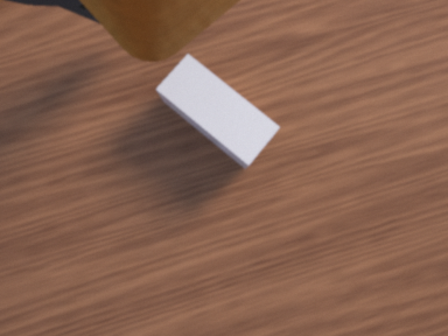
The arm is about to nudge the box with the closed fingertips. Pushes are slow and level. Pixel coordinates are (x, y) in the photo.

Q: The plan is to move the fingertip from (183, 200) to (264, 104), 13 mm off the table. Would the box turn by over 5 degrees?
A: Yes.
